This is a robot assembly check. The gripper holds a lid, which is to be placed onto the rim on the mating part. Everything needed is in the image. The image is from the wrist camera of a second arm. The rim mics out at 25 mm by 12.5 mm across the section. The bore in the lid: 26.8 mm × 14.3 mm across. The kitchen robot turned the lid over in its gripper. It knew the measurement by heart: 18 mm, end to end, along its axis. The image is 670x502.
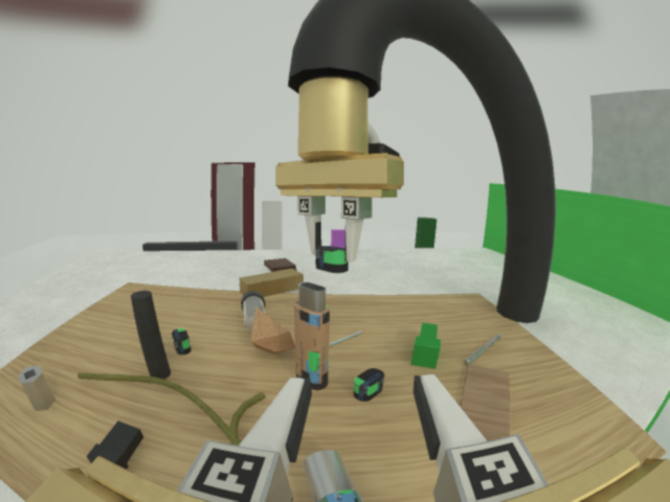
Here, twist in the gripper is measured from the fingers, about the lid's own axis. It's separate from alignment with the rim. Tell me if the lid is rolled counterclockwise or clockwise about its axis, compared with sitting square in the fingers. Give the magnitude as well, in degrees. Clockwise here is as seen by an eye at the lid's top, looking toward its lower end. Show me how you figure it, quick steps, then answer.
Across its lower end, its midline runs from [318, 266] to [346, 272]
Square in the fingers, that would run from [318, 266] to [346, 272]
So it's rolled about 0°
=> 0°

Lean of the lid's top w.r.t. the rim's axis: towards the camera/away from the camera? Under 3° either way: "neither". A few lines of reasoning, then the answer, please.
If it were straight, the lid would be seen about 73° from end-on
It's seen about 74° from end-on
Its top leans 74 - 73 = 1° away from the camera, so its lower end points towards the camera
=> neither
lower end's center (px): [331, 269]
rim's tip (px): [312, 286]
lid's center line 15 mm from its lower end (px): [331, 252]
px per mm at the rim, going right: 1.2
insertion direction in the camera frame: [-0.05, 0.97, 0.22]
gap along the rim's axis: 9.4 mm
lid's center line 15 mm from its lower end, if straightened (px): [332, 252]
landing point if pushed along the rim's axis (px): [331, 279]
